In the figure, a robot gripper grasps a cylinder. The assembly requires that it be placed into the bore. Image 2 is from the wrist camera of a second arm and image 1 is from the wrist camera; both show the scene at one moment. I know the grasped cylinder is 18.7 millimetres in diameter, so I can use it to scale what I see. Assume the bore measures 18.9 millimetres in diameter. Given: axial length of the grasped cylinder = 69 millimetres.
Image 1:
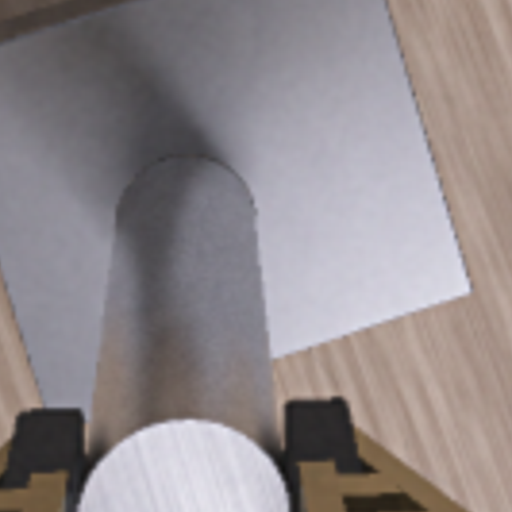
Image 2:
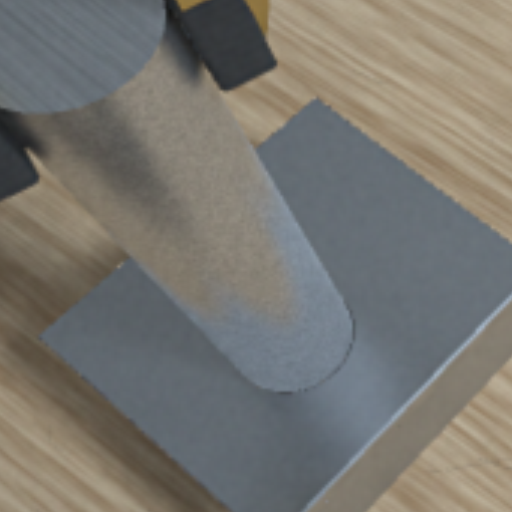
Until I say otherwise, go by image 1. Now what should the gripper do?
It's lined up and straight, so slide it straight in.
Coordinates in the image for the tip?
(185, 224)
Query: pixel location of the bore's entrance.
(186, 223)
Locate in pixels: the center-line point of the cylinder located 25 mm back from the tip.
(184, 306)
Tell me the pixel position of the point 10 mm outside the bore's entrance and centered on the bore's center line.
(185, 253)
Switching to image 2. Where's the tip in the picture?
(292, 336)
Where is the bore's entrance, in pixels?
(293, 336)
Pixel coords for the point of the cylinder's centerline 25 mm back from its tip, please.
(235, 259)
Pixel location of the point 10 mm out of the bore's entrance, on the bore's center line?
(272, 308)
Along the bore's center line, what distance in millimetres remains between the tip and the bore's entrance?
0.2 mm
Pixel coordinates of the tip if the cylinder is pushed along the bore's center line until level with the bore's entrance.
(293, 336)
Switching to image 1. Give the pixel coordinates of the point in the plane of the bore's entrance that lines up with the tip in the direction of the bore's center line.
(185, 224)
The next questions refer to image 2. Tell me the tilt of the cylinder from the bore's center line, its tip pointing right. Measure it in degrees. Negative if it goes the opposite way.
0
